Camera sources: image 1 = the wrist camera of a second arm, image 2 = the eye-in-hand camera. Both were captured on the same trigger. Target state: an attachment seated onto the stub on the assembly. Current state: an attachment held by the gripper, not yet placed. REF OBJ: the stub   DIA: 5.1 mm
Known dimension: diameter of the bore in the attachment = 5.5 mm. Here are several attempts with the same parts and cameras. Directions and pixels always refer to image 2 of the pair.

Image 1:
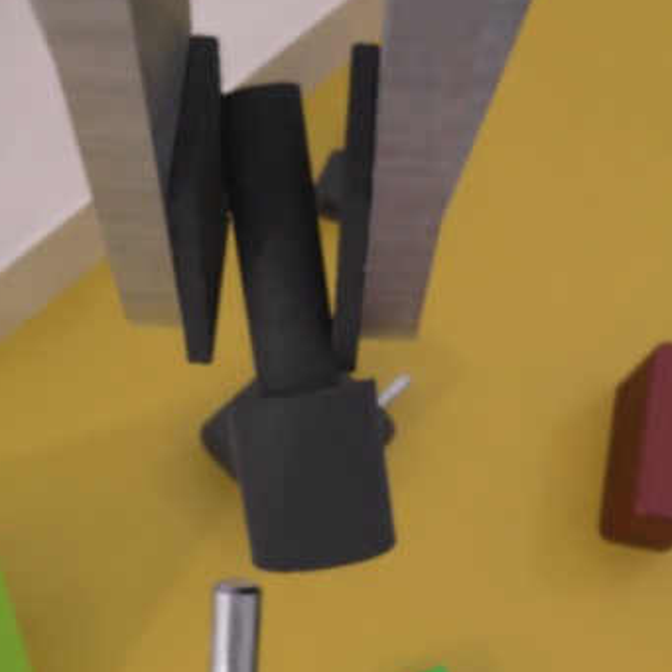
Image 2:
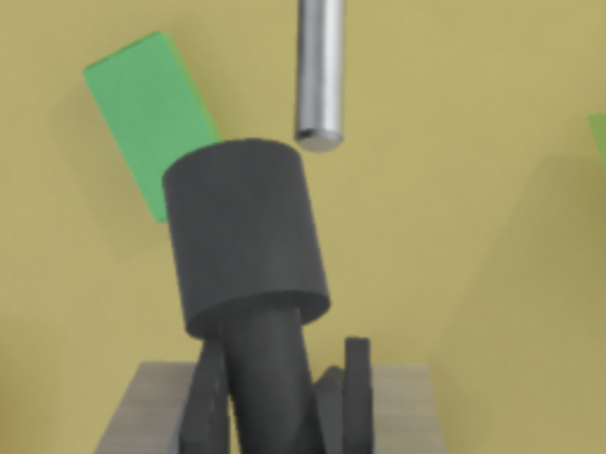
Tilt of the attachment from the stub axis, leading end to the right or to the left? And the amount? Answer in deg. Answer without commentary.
left, 12 degrees
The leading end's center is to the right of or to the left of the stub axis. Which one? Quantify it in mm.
left, 8.3 mm

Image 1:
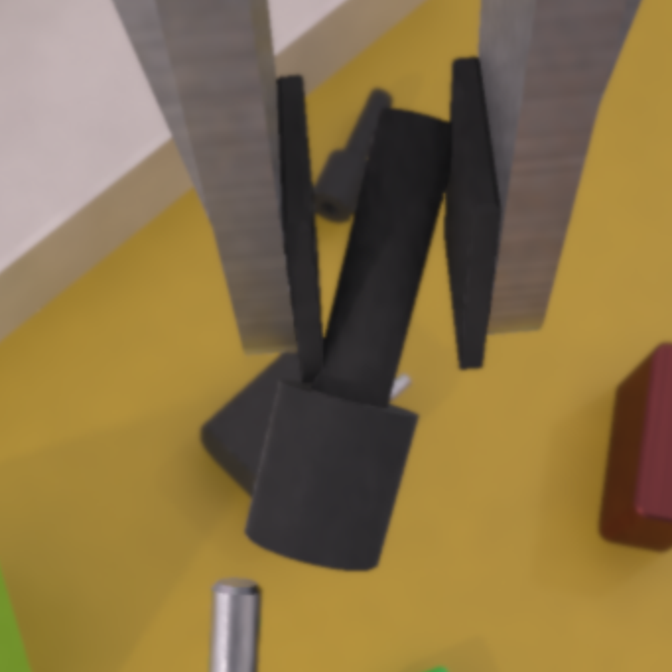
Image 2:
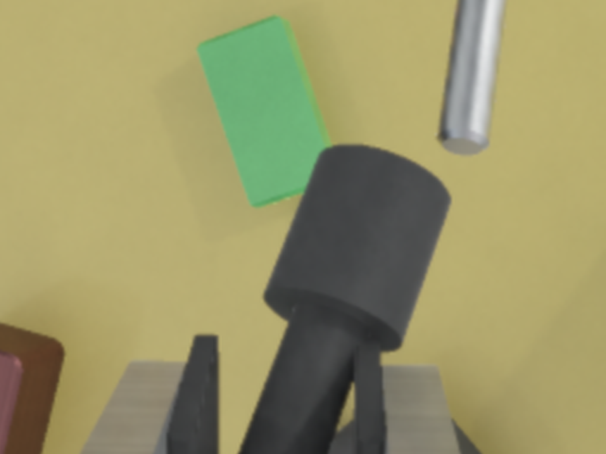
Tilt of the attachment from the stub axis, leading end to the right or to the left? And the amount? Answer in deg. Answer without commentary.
right, 10 degrees
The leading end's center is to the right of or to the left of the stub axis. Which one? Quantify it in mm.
left, 6.9 mm

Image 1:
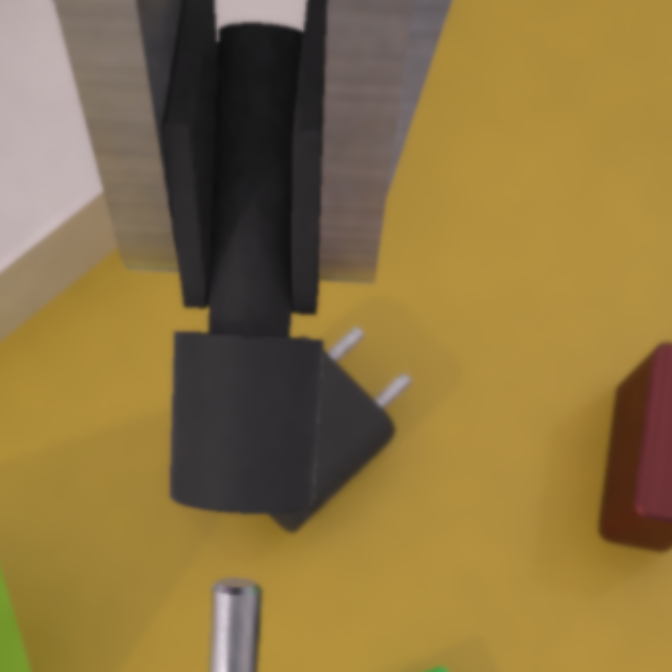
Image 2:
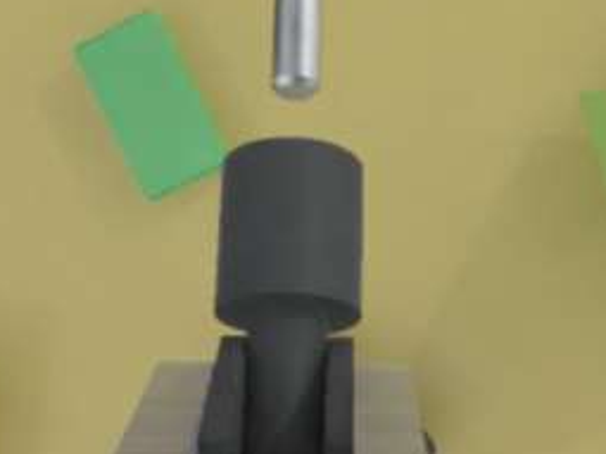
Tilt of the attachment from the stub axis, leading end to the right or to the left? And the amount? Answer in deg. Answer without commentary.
0 degrees
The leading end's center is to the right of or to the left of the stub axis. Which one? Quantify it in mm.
0.0 mm
